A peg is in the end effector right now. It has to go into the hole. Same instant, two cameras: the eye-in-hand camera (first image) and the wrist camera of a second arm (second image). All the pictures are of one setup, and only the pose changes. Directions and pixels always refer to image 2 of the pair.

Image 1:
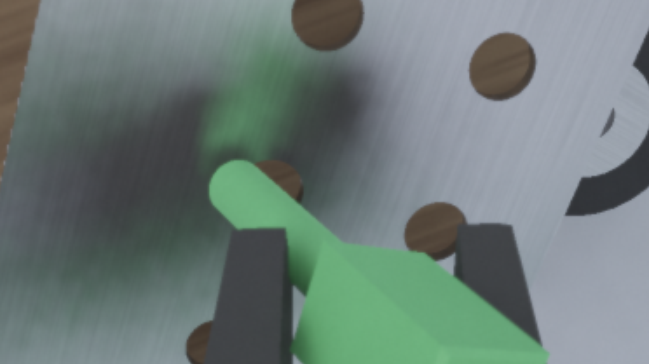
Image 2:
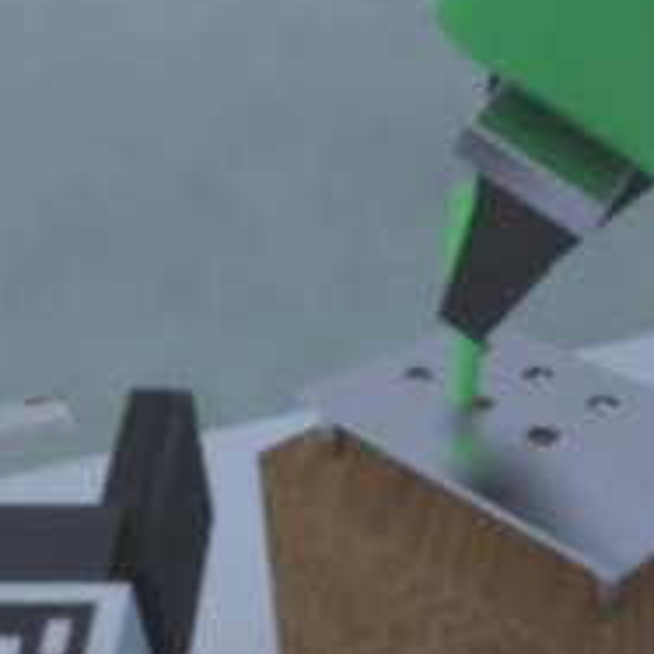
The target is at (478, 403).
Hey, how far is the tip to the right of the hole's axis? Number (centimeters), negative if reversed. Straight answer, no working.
-0.3

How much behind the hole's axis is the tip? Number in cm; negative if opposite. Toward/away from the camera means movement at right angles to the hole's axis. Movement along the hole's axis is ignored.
-0.2

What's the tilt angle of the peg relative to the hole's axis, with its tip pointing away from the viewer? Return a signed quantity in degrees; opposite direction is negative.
-14
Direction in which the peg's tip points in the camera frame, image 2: [-0.10, 0.95, 0.28]

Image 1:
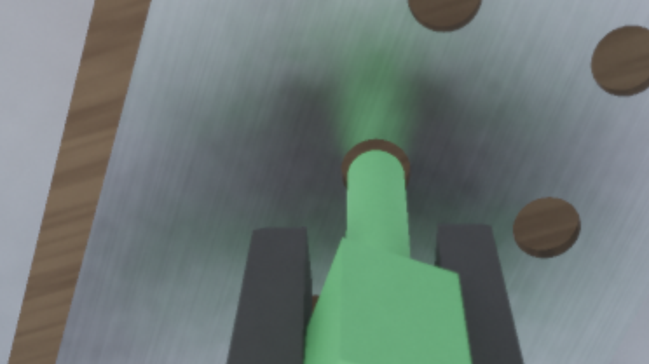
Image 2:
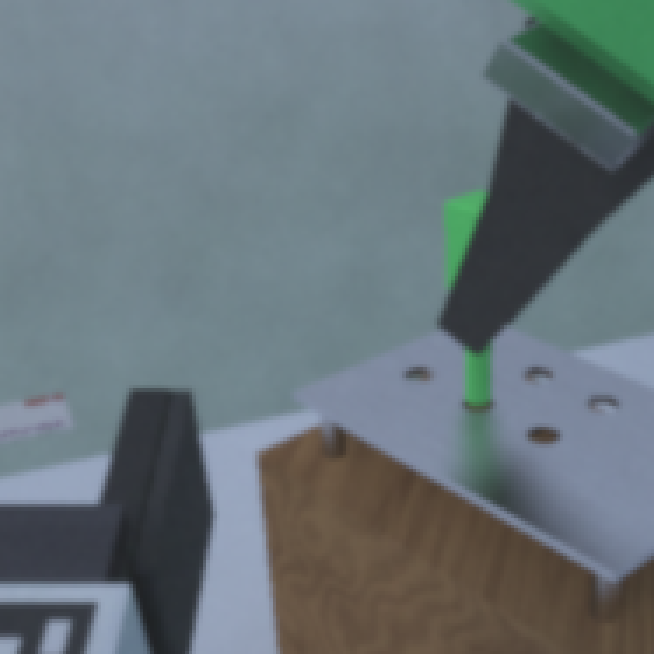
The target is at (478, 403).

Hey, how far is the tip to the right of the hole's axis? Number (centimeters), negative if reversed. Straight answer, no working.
0.0

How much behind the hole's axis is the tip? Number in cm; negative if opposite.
0.0

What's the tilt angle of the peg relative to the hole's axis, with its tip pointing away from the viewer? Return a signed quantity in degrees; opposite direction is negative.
0
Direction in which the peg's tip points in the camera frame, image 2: [0.02, 0.86, 0.51]

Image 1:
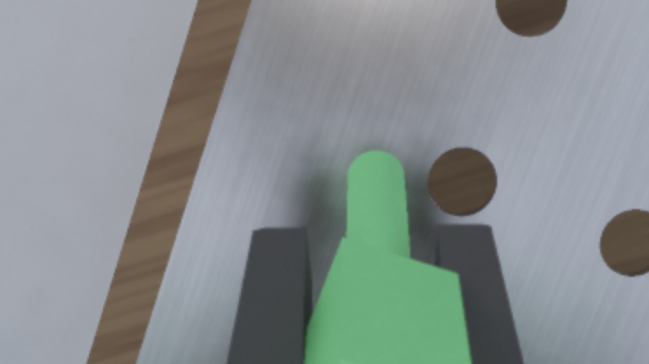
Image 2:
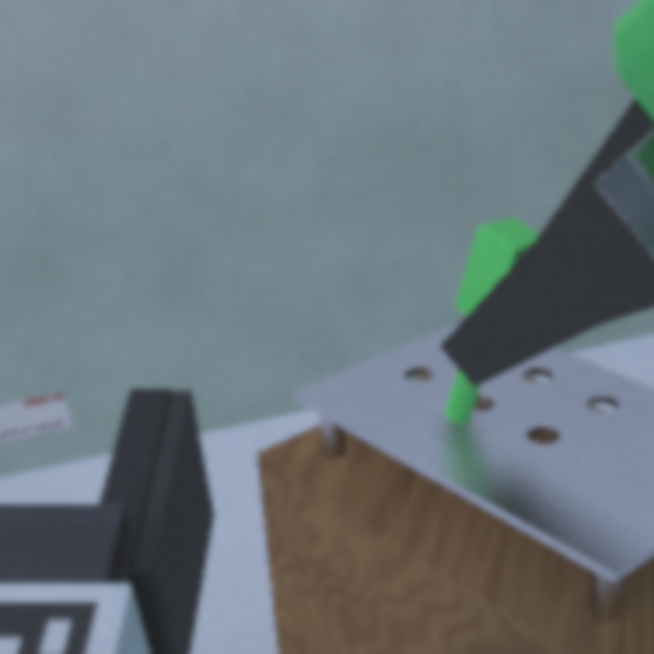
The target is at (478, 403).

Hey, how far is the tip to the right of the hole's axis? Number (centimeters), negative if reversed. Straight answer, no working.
-0.4

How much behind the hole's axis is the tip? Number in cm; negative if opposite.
-0.7

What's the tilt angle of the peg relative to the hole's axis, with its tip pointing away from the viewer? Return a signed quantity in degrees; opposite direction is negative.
+7
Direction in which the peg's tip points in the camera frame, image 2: [-0.22, 0.76, 0.61]

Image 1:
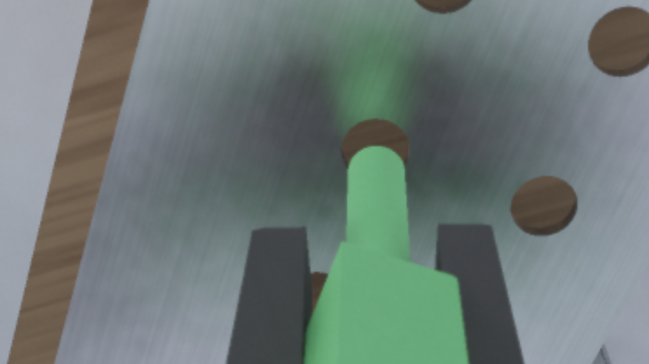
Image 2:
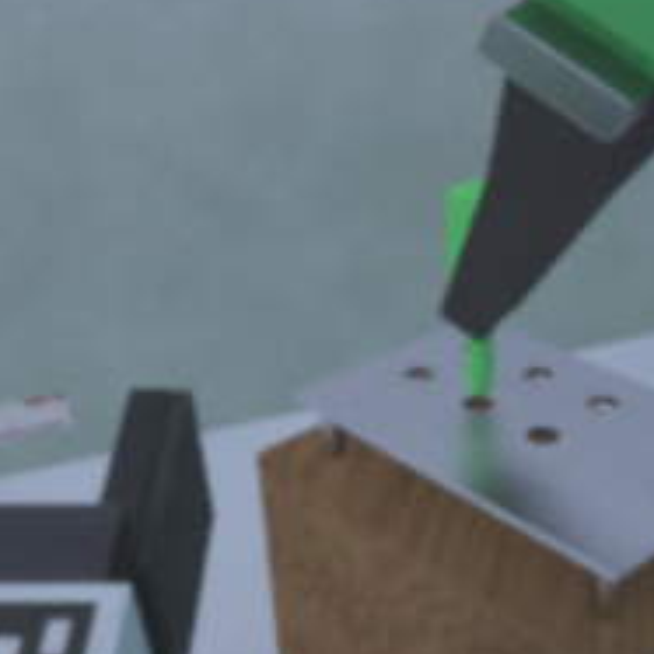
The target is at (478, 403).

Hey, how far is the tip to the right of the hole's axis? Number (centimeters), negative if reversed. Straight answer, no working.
0.0

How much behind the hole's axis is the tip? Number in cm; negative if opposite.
0.0

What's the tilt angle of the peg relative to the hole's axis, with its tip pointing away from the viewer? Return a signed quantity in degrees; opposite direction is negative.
0
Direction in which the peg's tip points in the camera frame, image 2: [0.02, 0.86, 0.51]

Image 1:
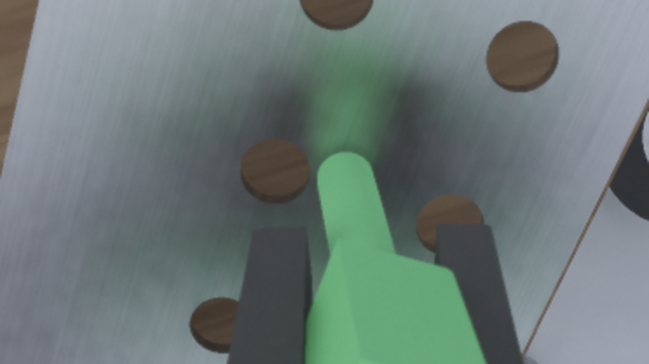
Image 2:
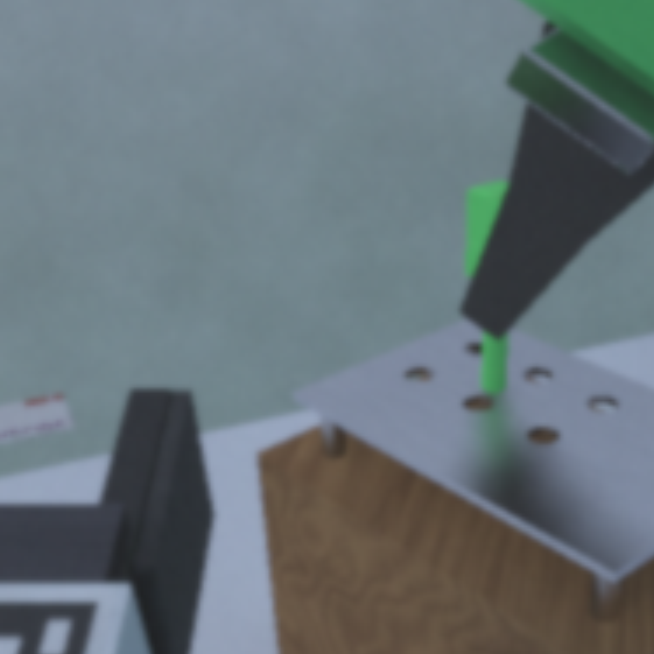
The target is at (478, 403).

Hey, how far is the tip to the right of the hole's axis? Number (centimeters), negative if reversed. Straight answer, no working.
+0.3

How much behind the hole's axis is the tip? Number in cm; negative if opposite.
+0.6

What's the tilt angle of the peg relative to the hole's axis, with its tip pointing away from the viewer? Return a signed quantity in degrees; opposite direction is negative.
-3
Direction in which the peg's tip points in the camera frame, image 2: [-0.01, 0.89, 0.46]

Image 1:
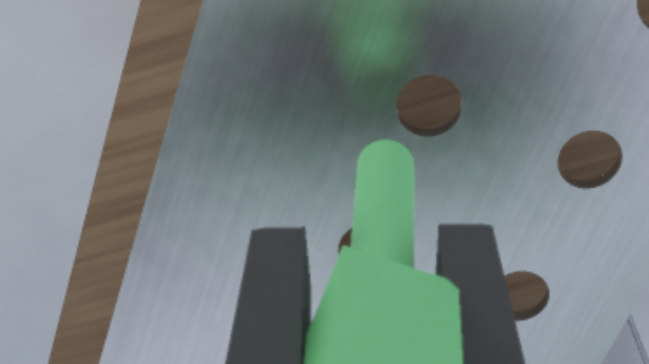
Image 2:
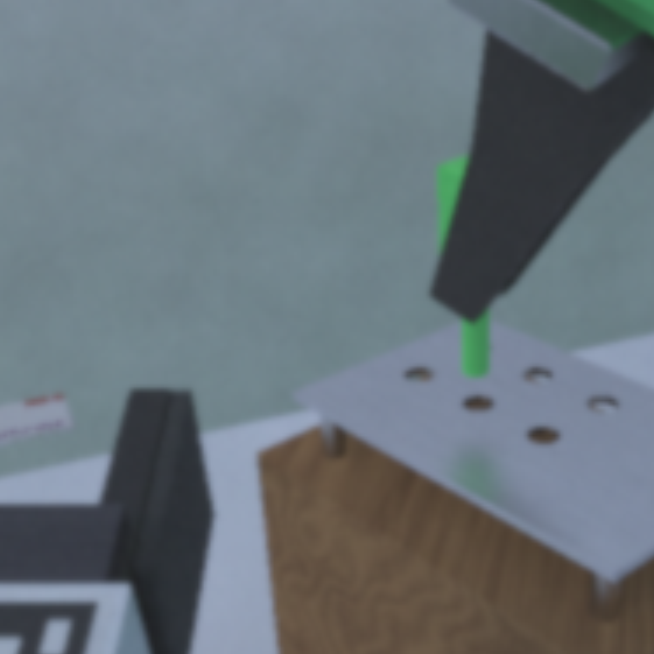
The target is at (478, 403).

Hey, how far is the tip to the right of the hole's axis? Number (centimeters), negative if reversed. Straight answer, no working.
-0.1

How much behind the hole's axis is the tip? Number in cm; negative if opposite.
-0.5

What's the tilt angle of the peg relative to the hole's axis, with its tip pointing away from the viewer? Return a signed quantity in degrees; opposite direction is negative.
+2
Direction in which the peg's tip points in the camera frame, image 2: [0.03, 0.84, 0.54]
